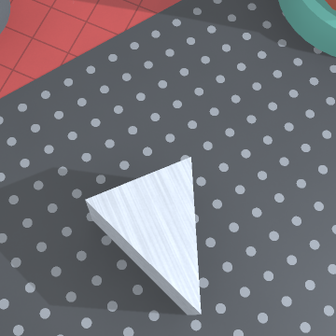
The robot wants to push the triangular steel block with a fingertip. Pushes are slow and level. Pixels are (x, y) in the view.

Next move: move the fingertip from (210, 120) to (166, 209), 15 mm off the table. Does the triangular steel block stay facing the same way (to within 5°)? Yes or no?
Yes
